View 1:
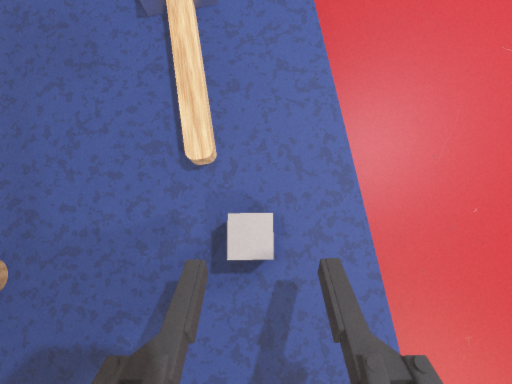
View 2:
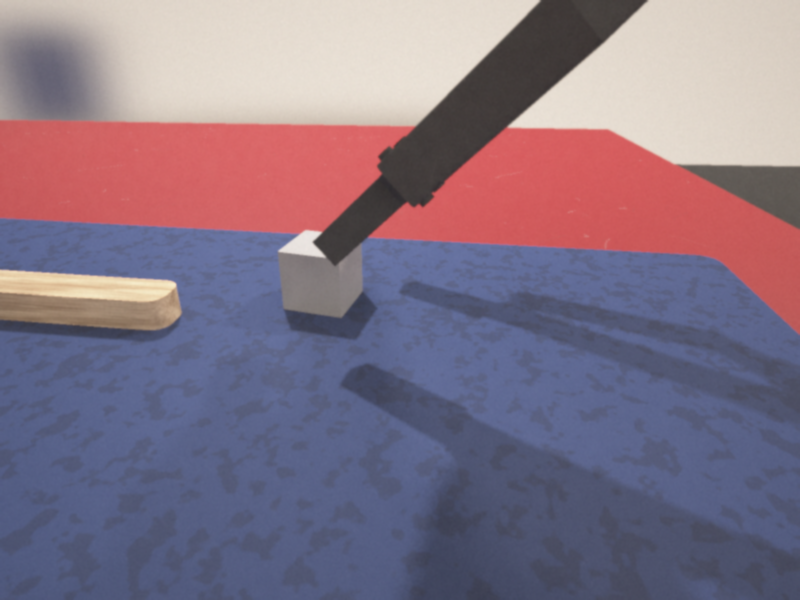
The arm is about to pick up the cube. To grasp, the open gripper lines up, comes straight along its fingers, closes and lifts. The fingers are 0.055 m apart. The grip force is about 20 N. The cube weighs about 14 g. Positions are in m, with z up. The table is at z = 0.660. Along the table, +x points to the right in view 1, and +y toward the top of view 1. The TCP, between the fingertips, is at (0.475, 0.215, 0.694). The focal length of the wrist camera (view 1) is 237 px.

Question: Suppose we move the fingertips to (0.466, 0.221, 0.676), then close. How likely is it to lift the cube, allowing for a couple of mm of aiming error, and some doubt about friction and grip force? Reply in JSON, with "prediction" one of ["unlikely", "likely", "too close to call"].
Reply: {"prediction": "likely"}

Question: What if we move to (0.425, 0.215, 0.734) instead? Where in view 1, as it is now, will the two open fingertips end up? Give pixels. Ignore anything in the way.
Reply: (32, 283) and (195, 281)

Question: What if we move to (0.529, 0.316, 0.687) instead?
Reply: (306, 87) and (401, 85)

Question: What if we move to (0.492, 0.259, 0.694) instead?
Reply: (242, 179) and (348, 177)
